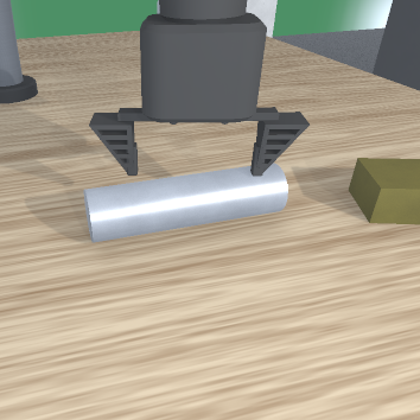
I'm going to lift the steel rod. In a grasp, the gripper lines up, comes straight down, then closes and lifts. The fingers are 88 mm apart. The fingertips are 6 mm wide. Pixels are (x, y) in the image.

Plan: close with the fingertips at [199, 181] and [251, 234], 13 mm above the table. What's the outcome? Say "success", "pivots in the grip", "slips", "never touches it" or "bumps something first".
pivots in the grip
